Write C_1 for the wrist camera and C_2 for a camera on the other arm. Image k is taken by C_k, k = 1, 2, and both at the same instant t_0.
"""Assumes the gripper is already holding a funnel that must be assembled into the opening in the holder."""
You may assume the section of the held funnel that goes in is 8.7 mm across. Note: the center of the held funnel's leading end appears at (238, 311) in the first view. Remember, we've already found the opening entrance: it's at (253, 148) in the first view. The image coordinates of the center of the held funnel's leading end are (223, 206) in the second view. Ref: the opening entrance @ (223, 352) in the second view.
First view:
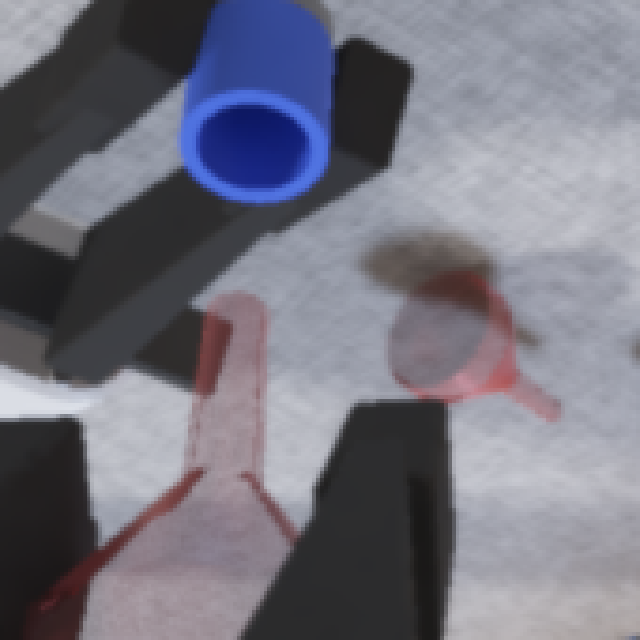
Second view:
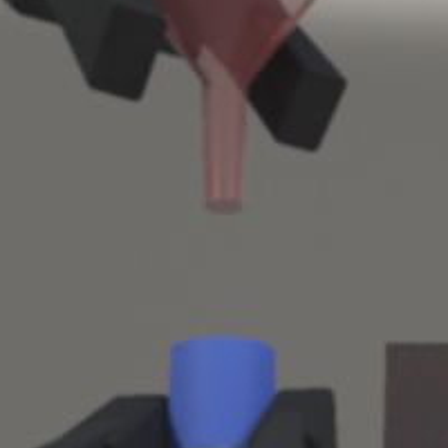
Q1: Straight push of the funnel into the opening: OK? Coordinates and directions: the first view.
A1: Yes. It's lined up and straight, so slide it straight in.
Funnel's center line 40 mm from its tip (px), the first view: (210, 601)
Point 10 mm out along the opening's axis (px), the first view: (248, 203)
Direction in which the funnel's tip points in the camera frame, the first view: [-0.04, -0.77, 0.64]
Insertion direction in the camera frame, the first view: [-0.04, -0.77, 0.64]
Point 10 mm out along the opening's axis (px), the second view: (223, 299)
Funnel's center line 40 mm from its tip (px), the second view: (224, 15)
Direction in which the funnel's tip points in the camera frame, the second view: [0.04, 0.97, -0.24]
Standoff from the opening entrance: 28.1 mm
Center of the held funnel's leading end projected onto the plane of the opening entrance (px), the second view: (223, 352)
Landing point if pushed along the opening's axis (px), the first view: (253, 148)
